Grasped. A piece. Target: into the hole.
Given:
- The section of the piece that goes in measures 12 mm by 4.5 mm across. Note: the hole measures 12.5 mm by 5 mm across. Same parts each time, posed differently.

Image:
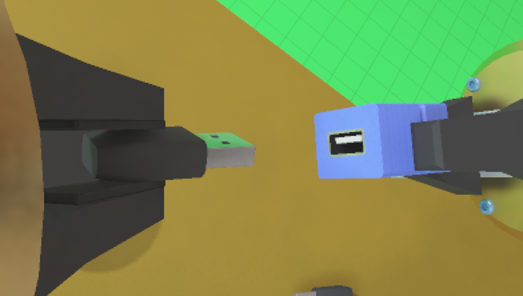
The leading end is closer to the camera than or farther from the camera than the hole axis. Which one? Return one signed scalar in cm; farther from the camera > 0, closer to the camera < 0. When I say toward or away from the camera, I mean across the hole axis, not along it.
0.41

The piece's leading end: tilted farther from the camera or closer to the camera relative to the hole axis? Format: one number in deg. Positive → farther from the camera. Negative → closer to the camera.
0

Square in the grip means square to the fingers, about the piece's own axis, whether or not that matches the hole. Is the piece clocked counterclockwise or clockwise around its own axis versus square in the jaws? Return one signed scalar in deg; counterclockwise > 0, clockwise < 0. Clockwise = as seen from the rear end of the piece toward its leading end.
-14

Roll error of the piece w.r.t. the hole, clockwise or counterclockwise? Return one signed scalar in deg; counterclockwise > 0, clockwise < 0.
-19

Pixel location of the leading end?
(242, 148)

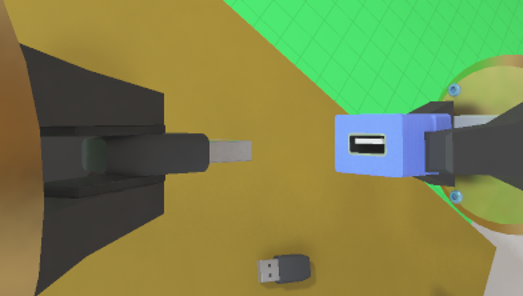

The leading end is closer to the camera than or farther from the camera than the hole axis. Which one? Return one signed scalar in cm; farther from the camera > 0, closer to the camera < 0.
0.00

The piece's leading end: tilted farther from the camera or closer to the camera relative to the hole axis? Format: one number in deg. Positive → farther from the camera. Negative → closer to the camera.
0

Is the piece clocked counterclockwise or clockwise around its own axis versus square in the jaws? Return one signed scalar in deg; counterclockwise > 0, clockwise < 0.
0

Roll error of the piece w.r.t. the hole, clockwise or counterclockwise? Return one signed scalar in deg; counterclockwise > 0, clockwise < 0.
0

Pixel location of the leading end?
(236, 149)

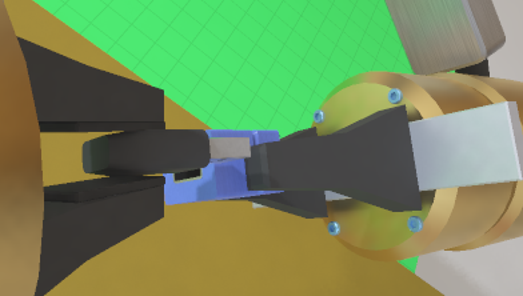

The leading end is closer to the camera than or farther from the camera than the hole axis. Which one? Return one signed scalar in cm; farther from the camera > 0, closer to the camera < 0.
-2.06

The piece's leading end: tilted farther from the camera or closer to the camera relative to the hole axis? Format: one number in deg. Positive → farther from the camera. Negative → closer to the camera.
0

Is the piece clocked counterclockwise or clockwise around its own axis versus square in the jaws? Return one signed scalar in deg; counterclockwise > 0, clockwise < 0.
10

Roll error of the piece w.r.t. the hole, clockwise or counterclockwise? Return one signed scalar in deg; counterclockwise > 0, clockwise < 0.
-1

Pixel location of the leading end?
(234, 150)

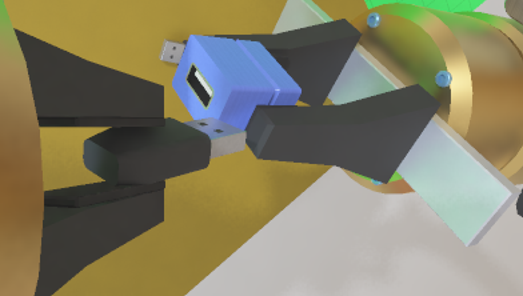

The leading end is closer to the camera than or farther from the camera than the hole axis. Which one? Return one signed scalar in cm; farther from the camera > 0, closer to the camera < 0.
-1.49

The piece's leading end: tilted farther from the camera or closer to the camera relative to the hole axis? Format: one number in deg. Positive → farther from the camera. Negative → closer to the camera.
8

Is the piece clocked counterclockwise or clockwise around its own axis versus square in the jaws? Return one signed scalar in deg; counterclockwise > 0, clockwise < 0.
-17

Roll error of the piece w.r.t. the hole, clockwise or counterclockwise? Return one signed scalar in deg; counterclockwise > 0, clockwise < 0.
21

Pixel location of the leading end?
(228, 132)

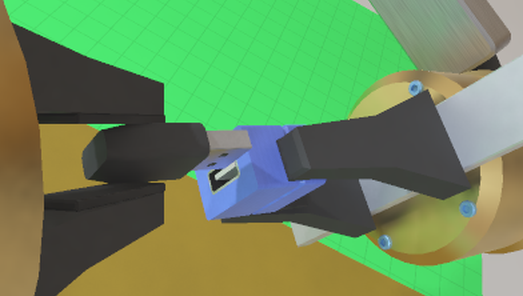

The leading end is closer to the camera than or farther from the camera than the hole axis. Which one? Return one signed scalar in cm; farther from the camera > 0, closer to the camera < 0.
-1.34

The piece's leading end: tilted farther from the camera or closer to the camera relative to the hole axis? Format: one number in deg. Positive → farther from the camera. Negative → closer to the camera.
0

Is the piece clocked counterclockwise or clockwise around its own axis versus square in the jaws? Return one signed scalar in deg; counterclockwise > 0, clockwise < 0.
26

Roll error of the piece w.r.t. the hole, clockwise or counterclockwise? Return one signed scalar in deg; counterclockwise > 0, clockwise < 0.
0

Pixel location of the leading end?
(236, 149)

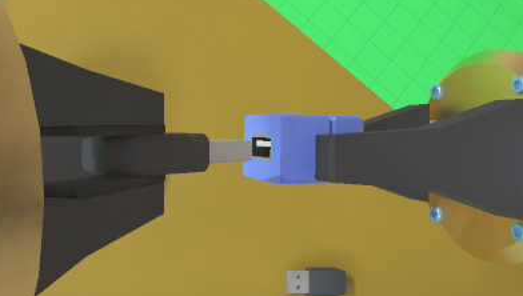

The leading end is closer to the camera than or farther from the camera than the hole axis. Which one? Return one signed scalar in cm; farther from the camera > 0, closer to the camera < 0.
-1.22

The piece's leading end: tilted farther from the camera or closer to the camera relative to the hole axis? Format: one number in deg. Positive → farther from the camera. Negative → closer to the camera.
16

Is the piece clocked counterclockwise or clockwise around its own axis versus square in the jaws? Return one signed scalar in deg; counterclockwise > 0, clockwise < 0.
0

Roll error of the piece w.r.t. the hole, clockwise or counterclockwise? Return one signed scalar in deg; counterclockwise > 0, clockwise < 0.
0

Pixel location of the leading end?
(236, 149)

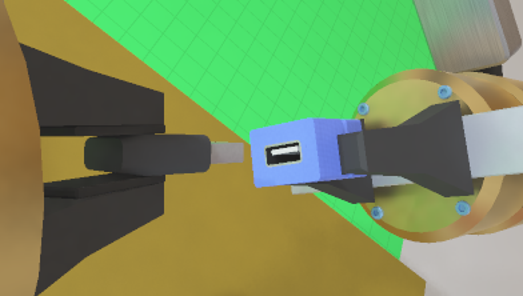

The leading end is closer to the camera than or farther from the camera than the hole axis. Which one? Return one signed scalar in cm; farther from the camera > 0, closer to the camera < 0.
-0.63

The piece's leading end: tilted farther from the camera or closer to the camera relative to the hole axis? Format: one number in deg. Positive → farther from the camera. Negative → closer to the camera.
4

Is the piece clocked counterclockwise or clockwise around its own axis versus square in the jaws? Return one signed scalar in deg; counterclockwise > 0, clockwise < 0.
0

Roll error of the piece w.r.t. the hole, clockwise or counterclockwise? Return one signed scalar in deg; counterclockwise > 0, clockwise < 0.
-9

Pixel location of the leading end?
(224, 151)

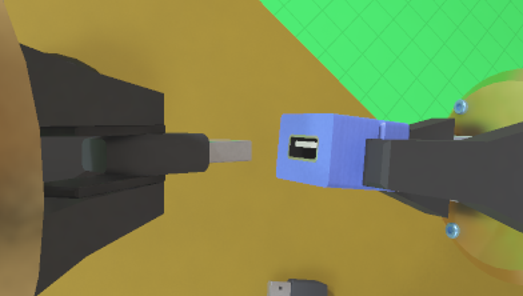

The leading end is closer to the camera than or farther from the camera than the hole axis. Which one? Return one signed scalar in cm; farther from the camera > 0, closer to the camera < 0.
-0.05

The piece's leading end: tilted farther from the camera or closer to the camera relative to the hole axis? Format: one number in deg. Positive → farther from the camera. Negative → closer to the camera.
11

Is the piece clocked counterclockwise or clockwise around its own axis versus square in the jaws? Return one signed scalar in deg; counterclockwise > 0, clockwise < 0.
0

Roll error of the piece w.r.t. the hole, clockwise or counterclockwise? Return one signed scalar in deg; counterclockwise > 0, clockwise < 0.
1

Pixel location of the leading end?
(236, 149)
